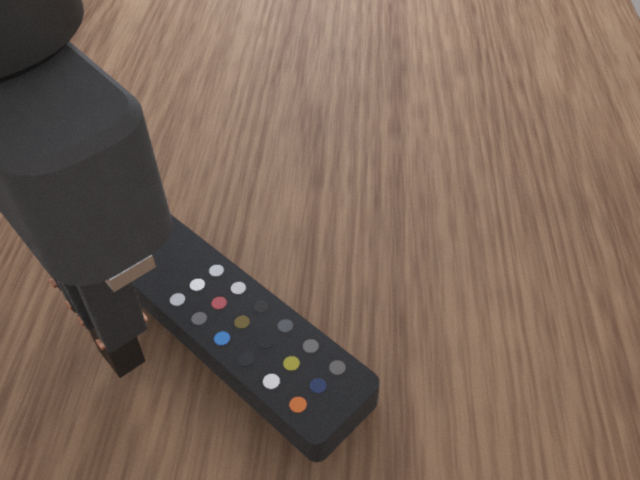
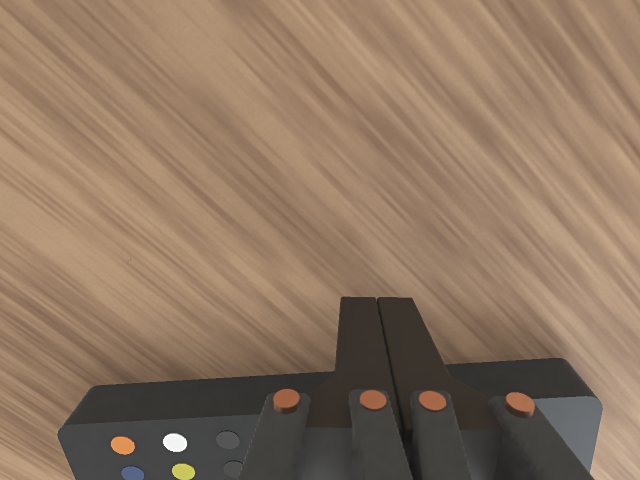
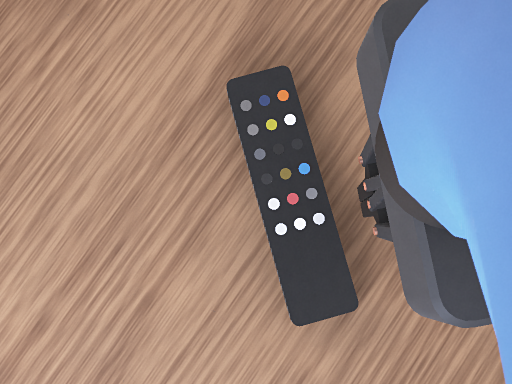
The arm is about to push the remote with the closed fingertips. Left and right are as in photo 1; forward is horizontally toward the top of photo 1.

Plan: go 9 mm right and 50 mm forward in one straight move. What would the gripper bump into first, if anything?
The remote
